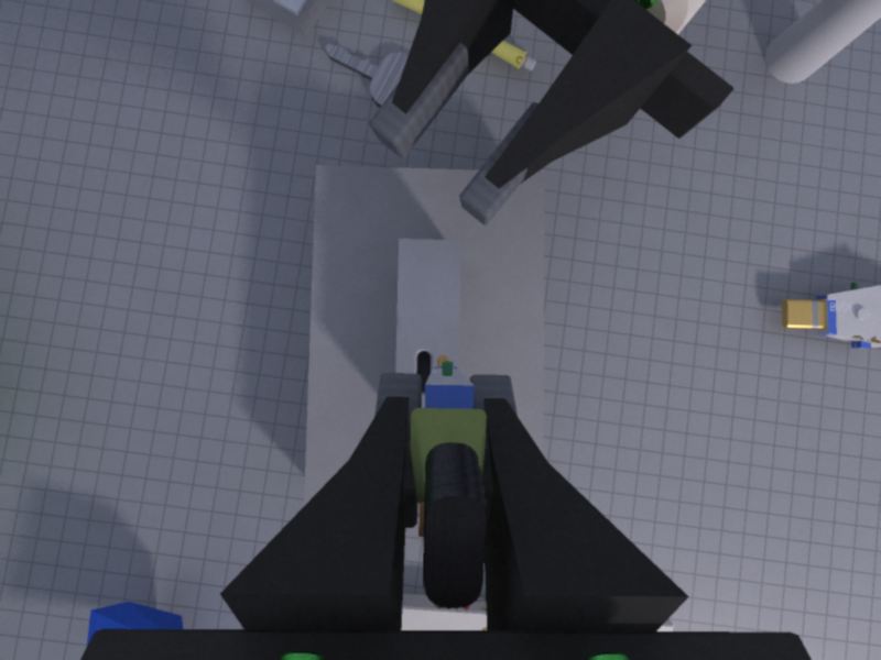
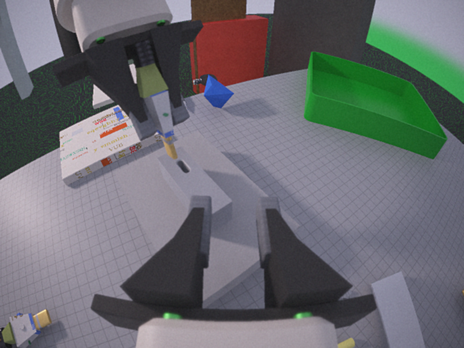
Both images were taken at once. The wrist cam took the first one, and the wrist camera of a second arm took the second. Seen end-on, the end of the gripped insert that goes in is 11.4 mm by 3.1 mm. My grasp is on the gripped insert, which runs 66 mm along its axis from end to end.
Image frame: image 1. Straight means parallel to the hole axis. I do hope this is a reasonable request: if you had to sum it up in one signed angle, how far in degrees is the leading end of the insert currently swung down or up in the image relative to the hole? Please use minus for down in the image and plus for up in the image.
+17.6°
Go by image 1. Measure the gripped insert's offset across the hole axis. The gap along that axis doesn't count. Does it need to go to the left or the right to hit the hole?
left
